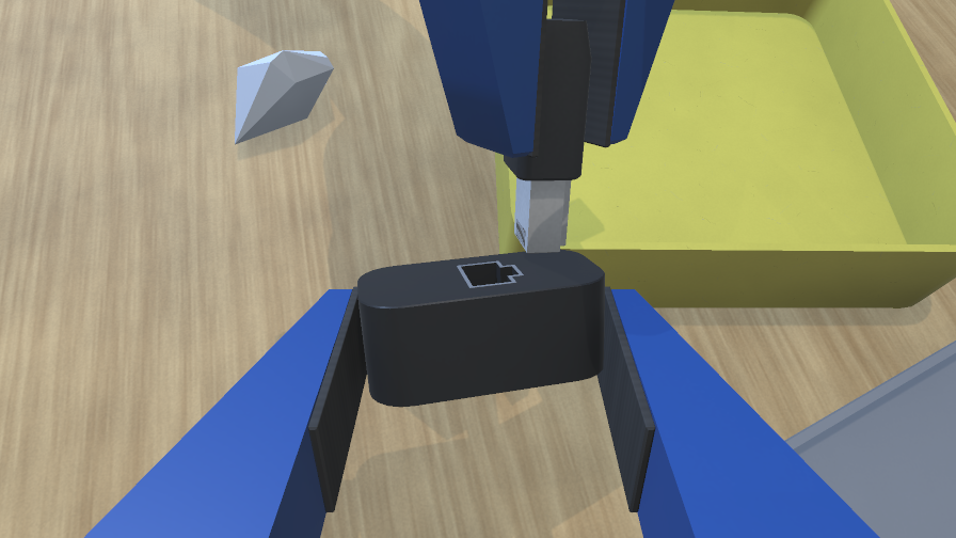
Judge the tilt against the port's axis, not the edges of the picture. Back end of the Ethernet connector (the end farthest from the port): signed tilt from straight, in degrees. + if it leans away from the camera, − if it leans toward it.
-5.5°

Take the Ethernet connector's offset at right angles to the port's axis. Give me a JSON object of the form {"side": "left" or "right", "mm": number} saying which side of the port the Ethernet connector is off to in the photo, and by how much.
{"side": "right", "mm": 9.9}

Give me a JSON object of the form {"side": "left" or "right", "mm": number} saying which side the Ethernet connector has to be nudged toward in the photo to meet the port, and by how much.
{"side": "left", "mm": 9.9}

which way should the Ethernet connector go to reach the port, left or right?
left

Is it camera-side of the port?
No.

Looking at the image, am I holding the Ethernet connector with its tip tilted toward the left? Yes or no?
Yes
